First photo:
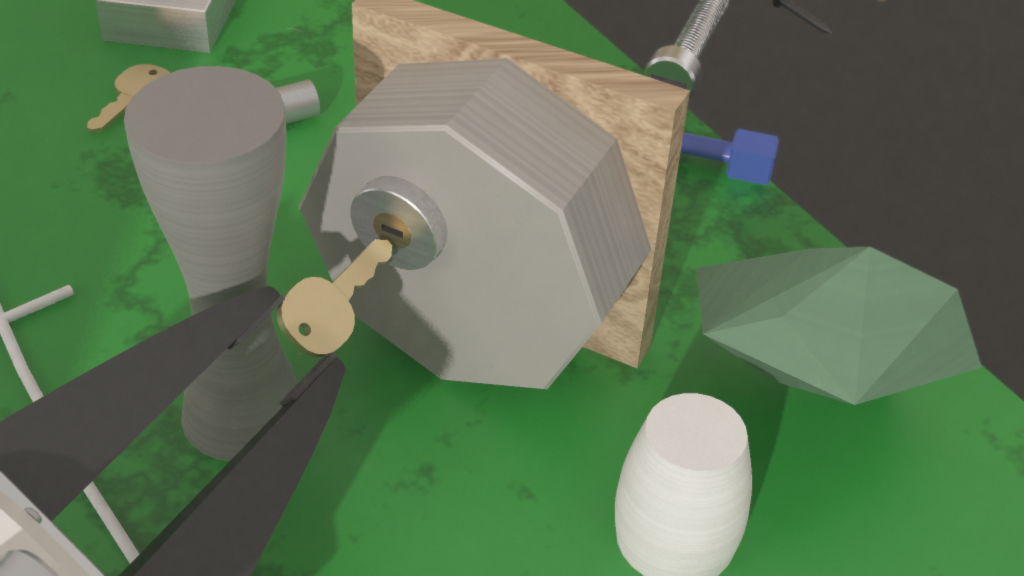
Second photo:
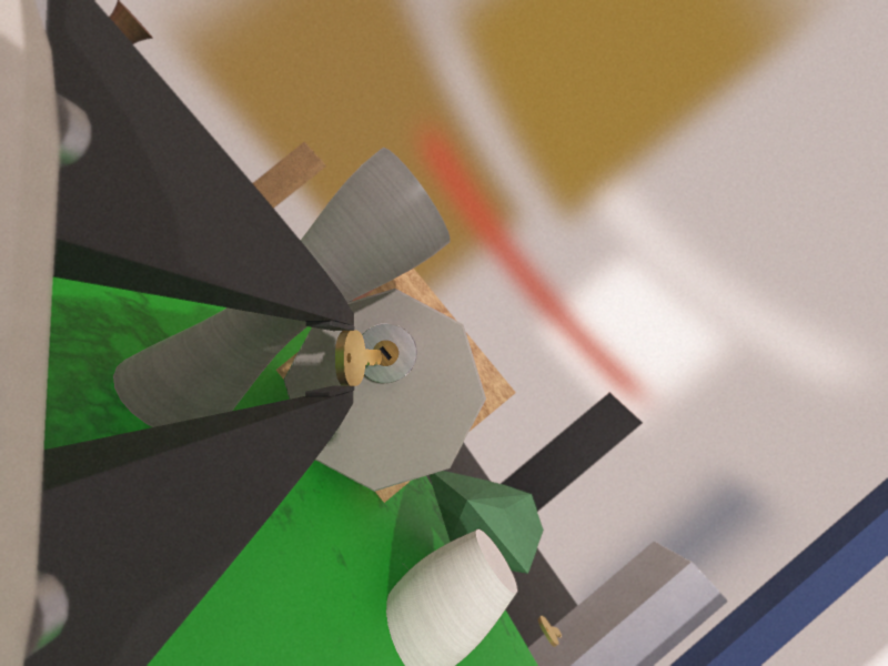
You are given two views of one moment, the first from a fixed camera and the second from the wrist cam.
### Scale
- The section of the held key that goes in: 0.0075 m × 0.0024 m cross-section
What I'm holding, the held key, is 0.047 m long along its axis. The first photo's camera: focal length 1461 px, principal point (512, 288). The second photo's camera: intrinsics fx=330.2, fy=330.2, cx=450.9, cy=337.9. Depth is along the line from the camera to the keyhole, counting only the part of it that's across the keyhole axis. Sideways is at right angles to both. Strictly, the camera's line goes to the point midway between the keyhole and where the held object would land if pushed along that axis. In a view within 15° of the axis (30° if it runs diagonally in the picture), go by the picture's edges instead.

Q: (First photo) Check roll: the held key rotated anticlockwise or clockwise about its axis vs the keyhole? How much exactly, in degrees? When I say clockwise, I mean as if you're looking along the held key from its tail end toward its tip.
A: 38.6° clockwise

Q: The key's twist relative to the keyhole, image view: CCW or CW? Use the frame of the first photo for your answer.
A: CW

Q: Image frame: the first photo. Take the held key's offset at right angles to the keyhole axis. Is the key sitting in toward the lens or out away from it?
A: out

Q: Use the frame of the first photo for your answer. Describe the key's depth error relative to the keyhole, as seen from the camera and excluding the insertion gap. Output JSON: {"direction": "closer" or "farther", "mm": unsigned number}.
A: {"direction": "farther", "mm": 3.0}

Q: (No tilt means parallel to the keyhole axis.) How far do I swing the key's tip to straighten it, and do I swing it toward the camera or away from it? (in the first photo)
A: 5.0°, away from the camera
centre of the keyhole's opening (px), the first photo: (392, 230)
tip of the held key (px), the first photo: (388, 244)
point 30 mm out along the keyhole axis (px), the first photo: (340, 289)
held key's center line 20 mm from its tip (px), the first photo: (349, 283)
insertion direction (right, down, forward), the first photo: [0.46, -0.60, 0.65]
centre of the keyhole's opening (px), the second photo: (385, 353)
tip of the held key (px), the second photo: (379, 357)
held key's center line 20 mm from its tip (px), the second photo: (365, 357)
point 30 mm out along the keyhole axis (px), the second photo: (372, 354)
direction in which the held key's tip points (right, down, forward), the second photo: [0.09, 0.05, 0.99]
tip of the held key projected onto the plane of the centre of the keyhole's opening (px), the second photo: (380, 357)
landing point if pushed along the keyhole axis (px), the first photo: (392, 239)
